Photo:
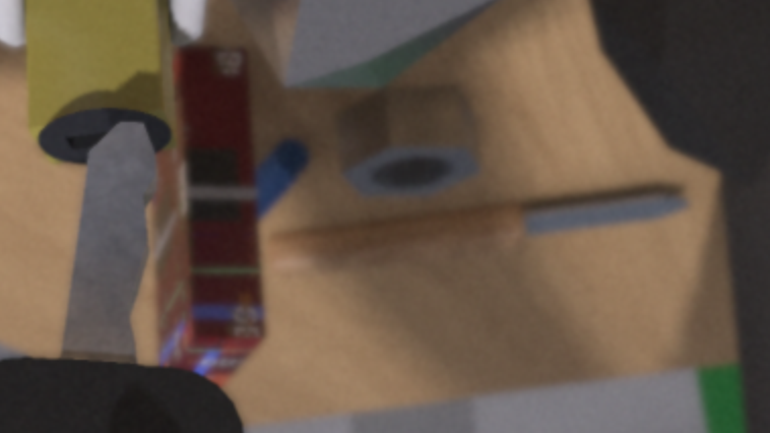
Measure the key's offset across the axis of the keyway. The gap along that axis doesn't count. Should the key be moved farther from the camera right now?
Yes
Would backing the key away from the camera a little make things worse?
No
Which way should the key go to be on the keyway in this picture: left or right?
left
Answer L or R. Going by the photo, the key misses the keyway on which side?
R
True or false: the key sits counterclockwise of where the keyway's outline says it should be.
False.
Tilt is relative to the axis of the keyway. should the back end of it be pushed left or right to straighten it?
right
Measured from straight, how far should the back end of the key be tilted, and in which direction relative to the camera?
4°, away from the camera
